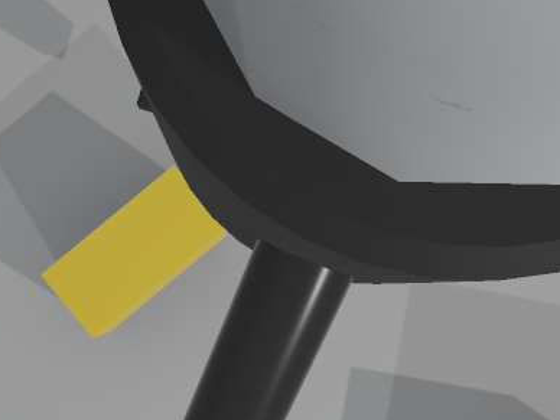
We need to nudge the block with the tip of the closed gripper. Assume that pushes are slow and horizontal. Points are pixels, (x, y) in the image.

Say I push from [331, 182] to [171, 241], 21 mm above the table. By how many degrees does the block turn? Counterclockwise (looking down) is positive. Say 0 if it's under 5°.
0

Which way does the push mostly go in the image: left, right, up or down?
left
